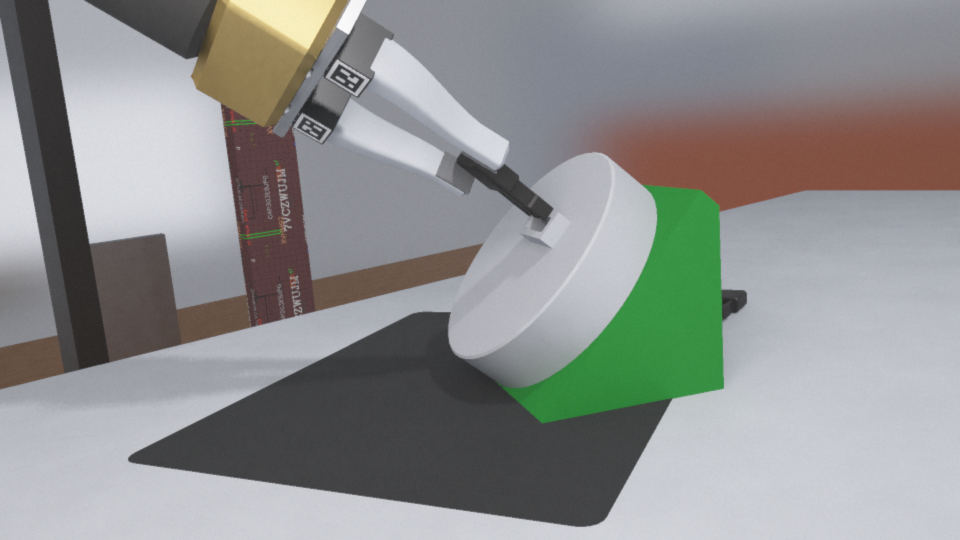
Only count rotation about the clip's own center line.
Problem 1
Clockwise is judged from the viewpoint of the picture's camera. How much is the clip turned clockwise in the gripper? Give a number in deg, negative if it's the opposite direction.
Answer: 27
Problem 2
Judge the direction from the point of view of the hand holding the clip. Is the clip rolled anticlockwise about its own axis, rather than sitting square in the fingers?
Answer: No
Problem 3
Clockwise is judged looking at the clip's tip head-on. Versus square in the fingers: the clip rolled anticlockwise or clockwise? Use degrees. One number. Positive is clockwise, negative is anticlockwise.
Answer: -27
